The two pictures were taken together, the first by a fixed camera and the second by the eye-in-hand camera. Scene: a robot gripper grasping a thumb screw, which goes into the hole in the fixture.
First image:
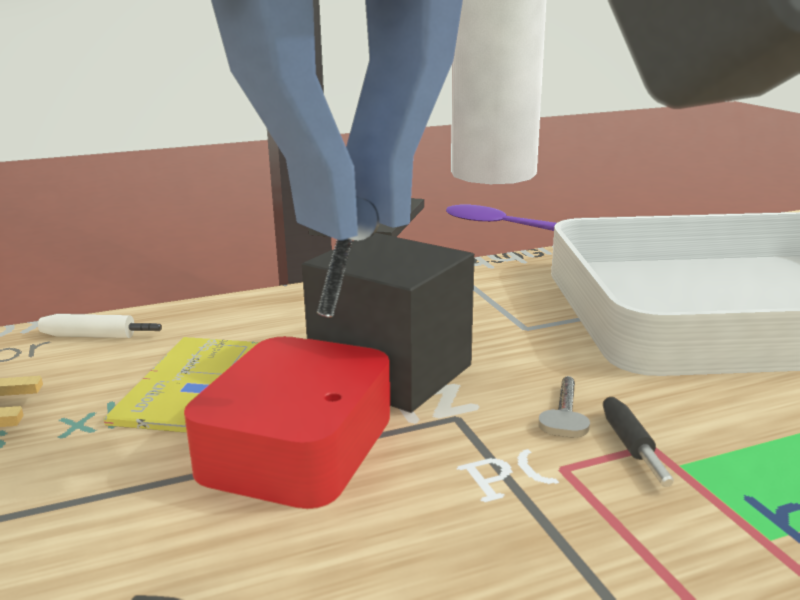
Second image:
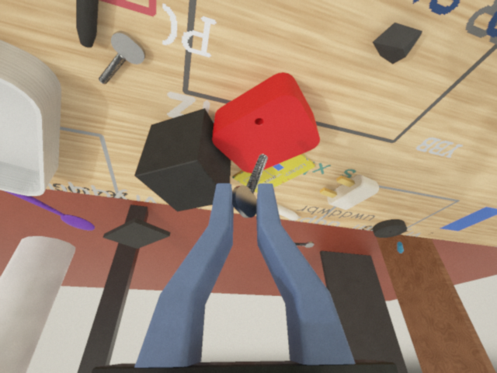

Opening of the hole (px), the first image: [333, 396]
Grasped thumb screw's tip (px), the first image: [325, 314]
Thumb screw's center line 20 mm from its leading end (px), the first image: [341, 249]
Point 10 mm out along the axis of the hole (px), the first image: [331, 368]
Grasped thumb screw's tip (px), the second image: [263, 157]
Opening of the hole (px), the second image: [259, 121]
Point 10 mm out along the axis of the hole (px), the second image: [259, 133]
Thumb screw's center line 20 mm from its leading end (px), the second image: [251, 185]
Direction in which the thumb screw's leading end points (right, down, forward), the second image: [0.33, -0.77, 0.56]
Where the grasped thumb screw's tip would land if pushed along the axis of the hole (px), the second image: [261, 121]
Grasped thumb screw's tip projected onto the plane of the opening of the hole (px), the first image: [329, 398]
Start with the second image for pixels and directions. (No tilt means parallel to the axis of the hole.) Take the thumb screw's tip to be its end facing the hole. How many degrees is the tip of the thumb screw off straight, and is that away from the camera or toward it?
3°, away from the camera
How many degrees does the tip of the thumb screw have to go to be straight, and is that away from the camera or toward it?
3°, toward the camera
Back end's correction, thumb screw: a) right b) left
a
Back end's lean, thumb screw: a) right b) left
b
